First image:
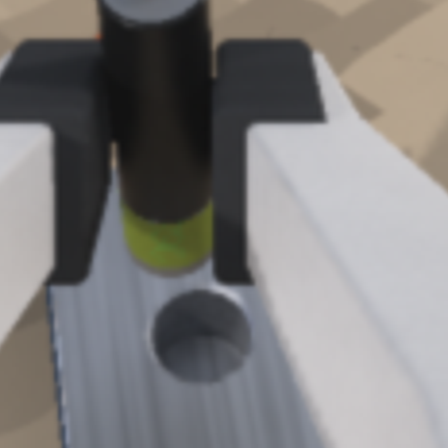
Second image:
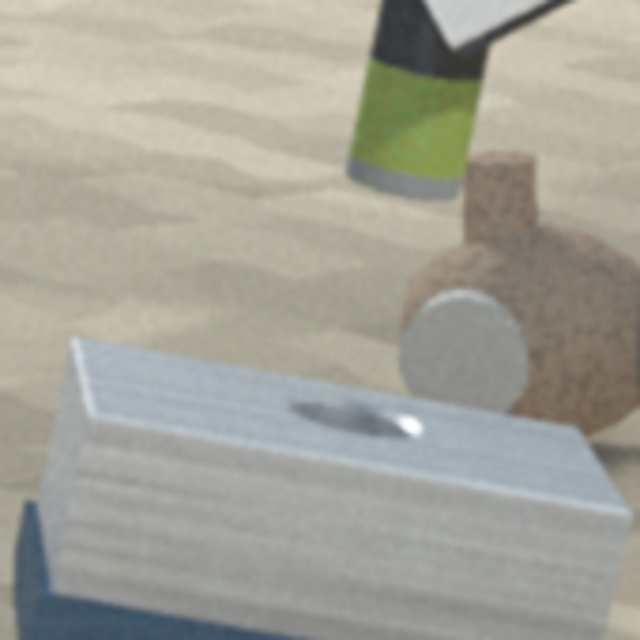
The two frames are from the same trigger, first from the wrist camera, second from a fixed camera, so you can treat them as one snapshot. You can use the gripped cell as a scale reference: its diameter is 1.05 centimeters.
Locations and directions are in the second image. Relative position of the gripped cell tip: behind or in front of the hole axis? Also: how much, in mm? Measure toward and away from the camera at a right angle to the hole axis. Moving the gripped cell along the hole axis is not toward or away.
In front, 2.8 mm
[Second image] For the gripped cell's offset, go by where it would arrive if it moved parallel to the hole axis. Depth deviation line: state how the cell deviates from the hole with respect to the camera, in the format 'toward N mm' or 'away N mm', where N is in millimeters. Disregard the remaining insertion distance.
toward 2.8 mm
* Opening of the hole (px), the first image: [200, 332]
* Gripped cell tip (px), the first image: [172, 237]
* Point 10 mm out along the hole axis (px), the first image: [199, 291]
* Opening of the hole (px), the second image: [350, 415]
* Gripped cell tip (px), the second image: [401, 187]
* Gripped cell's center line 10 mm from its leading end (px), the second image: [423, 80]
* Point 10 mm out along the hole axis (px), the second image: [373, 311]
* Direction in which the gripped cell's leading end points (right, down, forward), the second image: [-0.16, 0.95, 0.25]
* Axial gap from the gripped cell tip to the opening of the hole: 22.3 mm
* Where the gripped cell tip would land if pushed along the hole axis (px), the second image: [348, 422]
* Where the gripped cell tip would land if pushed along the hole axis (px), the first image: [177, 332]
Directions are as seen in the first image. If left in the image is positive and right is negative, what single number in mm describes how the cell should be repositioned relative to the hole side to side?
-2.8 mm
